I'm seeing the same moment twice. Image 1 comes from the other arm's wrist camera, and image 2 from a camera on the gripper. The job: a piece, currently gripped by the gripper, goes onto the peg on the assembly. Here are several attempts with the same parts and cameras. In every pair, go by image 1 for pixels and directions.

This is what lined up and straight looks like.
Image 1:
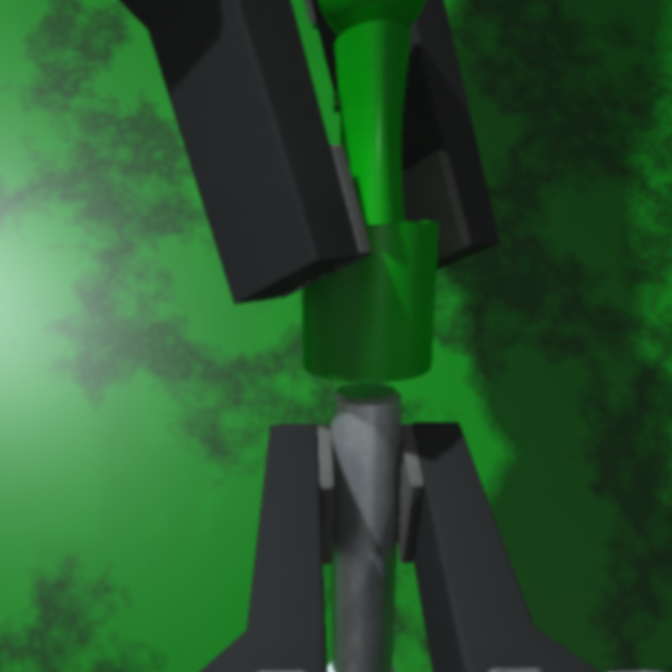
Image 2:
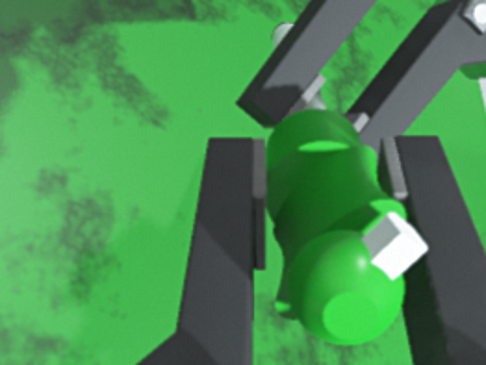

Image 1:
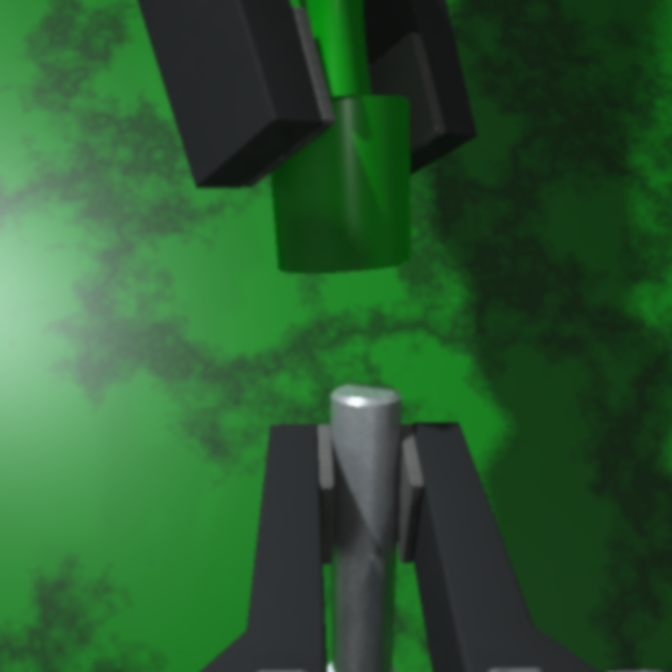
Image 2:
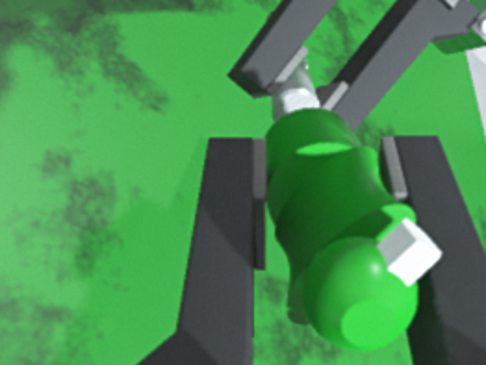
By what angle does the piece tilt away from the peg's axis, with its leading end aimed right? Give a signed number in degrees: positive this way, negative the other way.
+3
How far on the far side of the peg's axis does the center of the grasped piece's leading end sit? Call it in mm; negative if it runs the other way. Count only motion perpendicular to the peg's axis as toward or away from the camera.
+1.0
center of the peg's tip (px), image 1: (366, 390)
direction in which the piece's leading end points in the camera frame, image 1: [0.08, 0.94, 0.34]

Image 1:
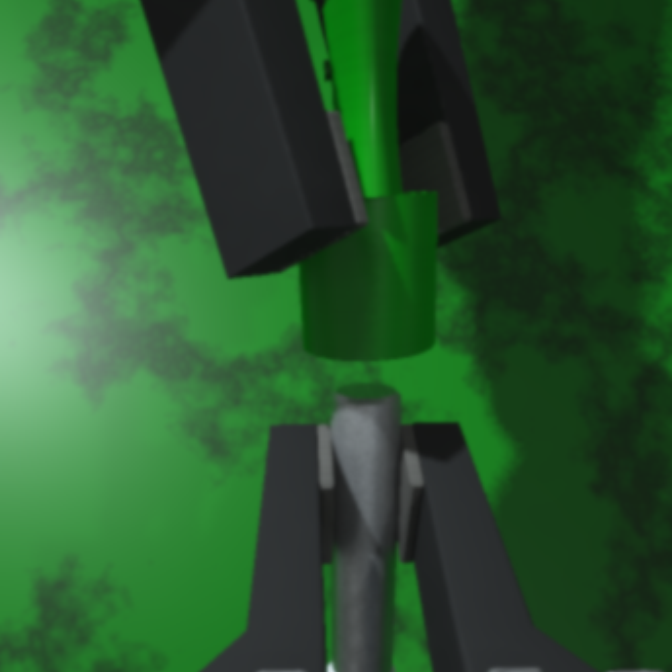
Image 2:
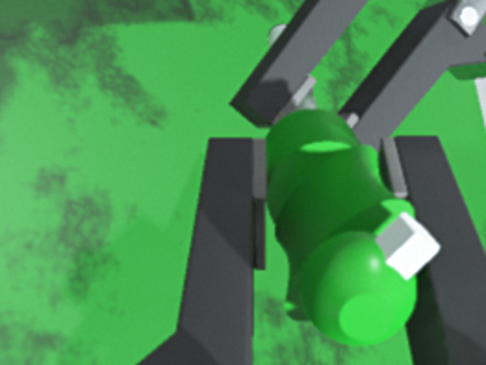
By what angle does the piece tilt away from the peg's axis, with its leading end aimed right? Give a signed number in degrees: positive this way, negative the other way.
+2
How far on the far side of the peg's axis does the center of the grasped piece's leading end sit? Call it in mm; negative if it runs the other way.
-1.6
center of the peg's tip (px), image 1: (366, 390)
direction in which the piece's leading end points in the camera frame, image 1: [0.06, 0.93, 0.35]

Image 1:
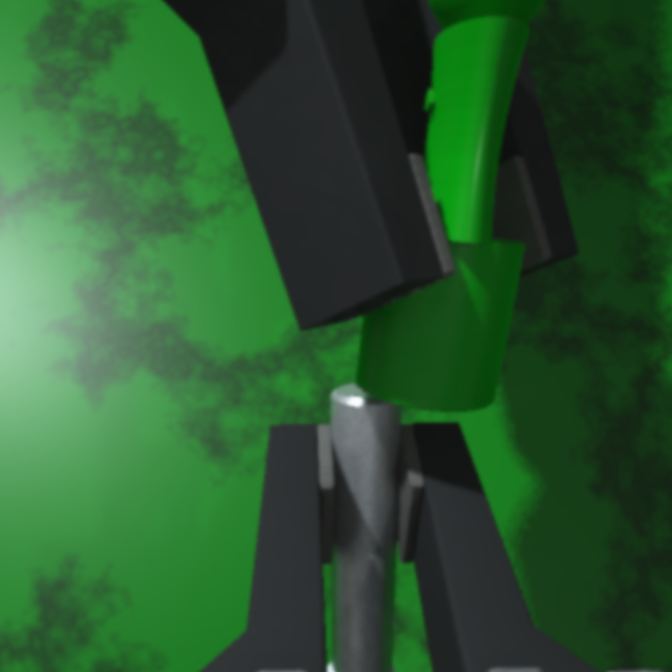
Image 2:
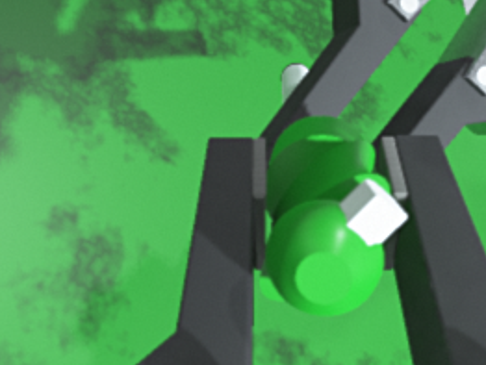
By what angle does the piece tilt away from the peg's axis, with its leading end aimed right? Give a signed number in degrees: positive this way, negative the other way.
-6
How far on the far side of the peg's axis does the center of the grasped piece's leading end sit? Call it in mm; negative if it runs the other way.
-8.4
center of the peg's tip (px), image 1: (366, 390)
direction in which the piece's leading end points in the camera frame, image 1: [-0.08, 0.93, 0.35]

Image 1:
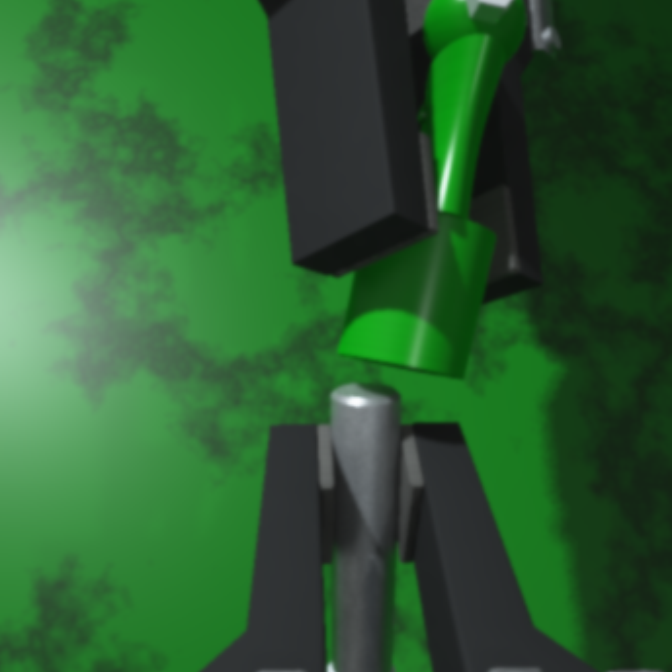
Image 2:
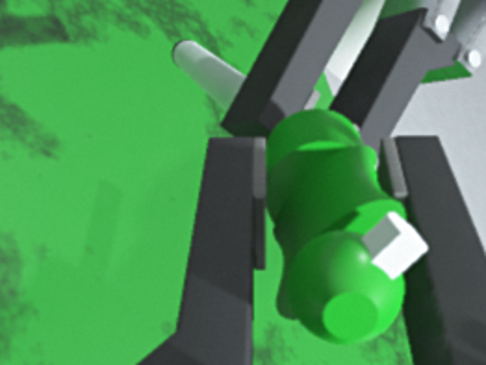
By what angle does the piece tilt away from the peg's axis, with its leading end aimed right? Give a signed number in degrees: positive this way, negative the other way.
-11
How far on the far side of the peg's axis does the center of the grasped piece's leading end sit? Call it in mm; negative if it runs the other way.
+0.8
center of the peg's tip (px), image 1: (366, 390)
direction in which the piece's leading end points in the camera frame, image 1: [-0.20, 0.97, 0.12]

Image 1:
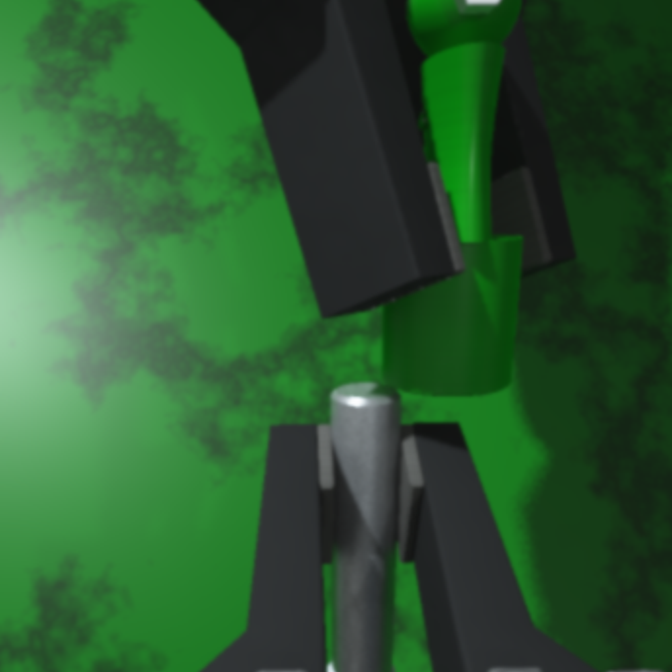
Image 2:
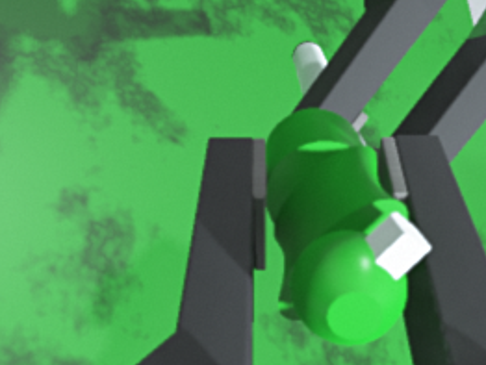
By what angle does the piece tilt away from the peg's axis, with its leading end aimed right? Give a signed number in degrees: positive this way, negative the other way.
0
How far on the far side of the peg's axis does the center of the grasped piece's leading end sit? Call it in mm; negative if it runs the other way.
+2.6
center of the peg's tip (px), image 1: (366, 390)
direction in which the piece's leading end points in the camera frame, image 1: [0.03, 0.94, 0.33]
